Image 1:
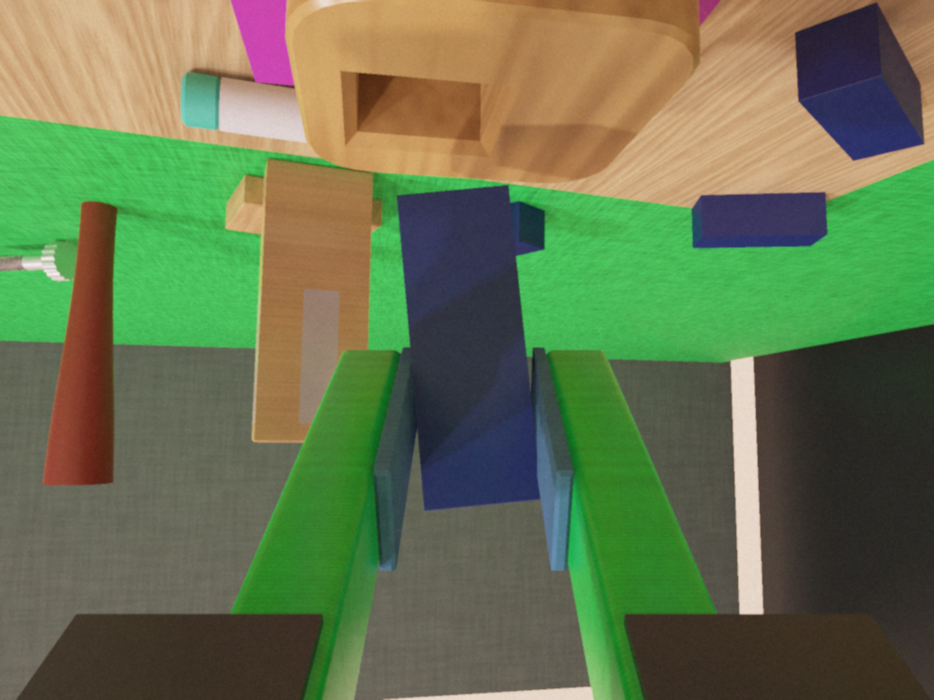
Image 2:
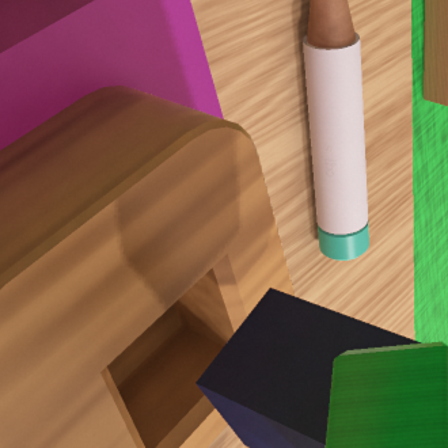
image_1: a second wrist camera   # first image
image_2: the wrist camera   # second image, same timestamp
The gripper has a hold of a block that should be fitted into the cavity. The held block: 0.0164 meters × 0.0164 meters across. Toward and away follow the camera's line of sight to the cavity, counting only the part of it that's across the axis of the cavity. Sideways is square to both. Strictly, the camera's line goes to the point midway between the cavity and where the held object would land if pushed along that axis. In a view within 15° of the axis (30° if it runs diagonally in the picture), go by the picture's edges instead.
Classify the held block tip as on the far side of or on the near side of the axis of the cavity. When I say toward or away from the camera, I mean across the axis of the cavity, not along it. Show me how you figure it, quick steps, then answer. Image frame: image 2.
Image 2: leading end at (256, 366), cavity at (189, 364)
Image 1: leading end at (454, 207), cavity at (424, 119)
Let g be the gap along the axis, d the offset away from image 2's camera, and s the offset downward in image 2
s ≈ -4.1 mm
In image 2 it looks 8.3 mm out along the axis: 0.81 g + 0.59 d + 0.01 s = 8.3
In image 1 it looks 4.9 mm across the axis (right is positive): -0.93 d - 0.36 s = 4.9
Solving: g = 13.0 mm, d = -3.7 mm
Answer: near side

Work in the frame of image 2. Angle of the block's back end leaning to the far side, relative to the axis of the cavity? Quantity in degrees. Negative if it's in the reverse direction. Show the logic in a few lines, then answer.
If it were straight, the block would be seen about 57° from end-on
It's seen about 52° from end-on
Its back end leans 57 - 52 = 5° to the near side, so its leading end points to the far side
Answer: -5

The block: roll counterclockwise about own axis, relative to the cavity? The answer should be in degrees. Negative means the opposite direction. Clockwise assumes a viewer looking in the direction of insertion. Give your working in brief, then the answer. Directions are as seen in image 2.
Across its leading end, its midline runs from (220, 415) to (290, 320)
Matched to the cavity, that would run from (216, 409) to (292, 326)
So it's rolled about 9° counterclockwise
Answer: +9

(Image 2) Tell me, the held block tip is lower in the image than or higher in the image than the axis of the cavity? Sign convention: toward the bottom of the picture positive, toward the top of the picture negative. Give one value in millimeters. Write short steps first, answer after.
Leading end at (256, 366), cavity at (189, 364)
Gap along the axis ≈ 13.0 mm
Pushed straight in, it lands at (191, 332)
Its miss has a component of 29.1 px toward the top of the picture
Scale that way ≈ 7.06 px/mm
Offset = 29.1 / 7.06 = 4.1 mm
Answer: -4.1

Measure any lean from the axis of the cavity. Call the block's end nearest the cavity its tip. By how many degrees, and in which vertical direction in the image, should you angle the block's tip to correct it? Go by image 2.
2° up

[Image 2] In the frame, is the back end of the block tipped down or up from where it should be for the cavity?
up

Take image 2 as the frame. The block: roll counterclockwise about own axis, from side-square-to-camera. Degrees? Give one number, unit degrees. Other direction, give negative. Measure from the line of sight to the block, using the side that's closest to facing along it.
-20
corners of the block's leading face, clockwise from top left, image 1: (396, 194), (508, 184), (503, 218), (407, 227)
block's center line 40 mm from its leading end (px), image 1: (479, 463)
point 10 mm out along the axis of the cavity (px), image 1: (423, 181)
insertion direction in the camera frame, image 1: [0.01, -0.99, 0.12]
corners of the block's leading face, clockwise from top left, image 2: (269, 287), (309, 352), (243, 444), (194, 382)
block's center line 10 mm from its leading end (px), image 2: (309, 389)
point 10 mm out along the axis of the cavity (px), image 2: (238, 391)
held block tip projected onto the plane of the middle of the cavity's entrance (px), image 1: (455, 128)

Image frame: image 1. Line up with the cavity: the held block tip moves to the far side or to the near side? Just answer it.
near side

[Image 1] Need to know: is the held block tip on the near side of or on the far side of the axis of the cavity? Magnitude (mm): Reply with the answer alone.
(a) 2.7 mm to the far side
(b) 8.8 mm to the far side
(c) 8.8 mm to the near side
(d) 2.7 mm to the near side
a
